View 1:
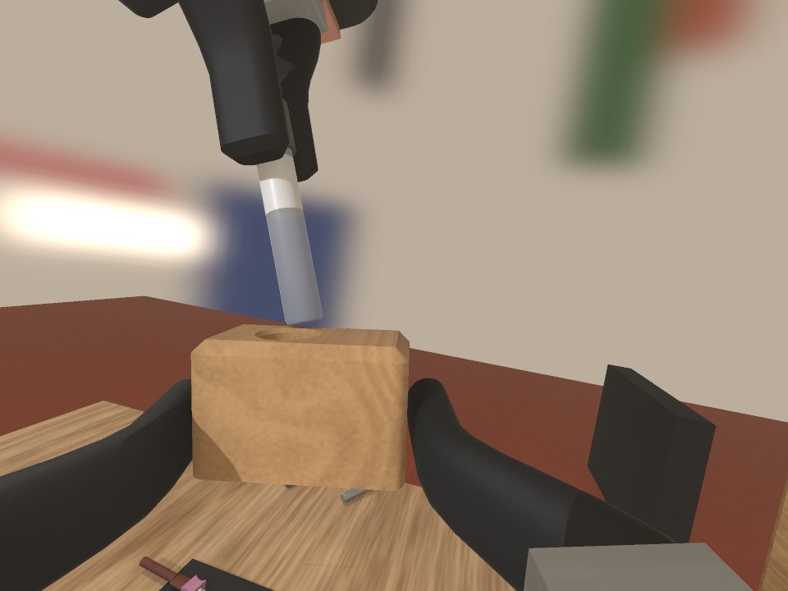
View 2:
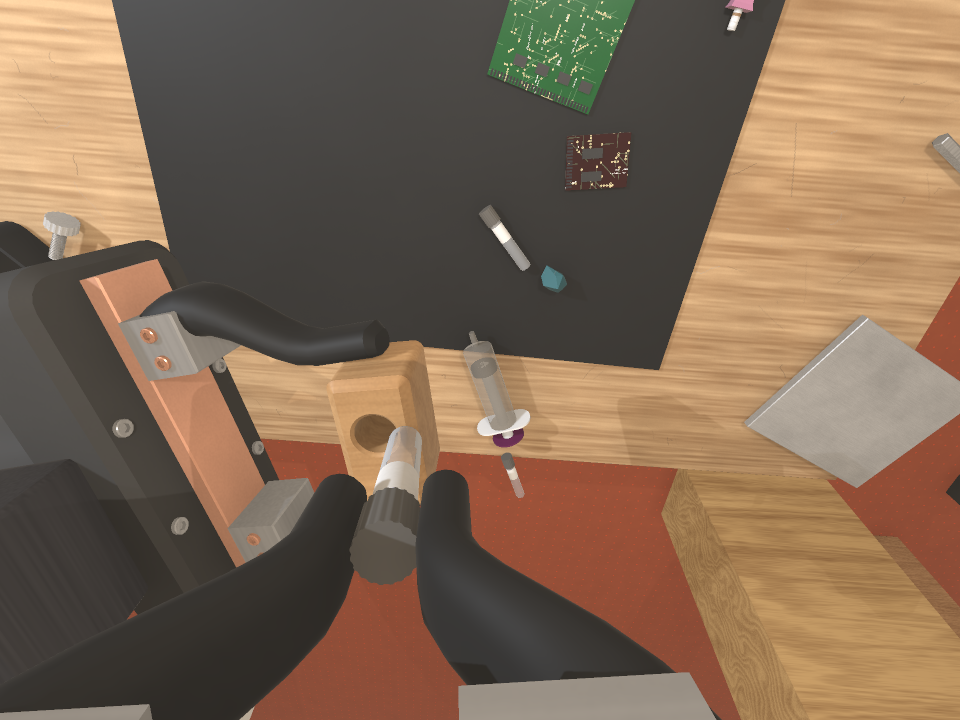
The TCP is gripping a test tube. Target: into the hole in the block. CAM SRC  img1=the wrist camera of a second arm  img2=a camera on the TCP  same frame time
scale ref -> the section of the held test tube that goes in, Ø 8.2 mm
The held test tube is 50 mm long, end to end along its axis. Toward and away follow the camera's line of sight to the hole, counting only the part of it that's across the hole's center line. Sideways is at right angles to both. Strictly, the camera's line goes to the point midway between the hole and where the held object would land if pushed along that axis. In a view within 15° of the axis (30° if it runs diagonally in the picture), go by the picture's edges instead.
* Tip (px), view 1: (305, 322)
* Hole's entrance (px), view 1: (288, 333)
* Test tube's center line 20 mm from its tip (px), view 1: (288, 234)
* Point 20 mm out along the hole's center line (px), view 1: (289, 232)
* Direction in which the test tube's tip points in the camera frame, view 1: [0.20, 0.98, -0.08]
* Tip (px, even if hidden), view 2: (405, 440)
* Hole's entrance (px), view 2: (375, 436)
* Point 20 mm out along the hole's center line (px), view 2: (353, 487)
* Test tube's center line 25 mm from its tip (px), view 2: (398, 481)
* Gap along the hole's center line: 0.0011 m
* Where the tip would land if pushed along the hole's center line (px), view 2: (406, 438)
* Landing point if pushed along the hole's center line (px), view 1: (304, 327)

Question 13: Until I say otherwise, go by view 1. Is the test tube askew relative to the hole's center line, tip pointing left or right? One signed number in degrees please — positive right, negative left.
11

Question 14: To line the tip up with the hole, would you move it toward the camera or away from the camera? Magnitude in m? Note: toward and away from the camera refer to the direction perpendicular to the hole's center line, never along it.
0.0071 m toward

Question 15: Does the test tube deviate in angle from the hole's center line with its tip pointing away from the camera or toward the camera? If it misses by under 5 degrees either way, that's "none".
Toward

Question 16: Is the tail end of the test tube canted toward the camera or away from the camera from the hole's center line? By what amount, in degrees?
13 degrees away

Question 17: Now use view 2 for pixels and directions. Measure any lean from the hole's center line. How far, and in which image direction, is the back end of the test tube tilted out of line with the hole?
2° to the right

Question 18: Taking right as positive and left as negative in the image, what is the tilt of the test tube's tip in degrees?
-2°

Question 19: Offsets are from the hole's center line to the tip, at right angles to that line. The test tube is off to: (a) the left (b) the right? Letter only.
b
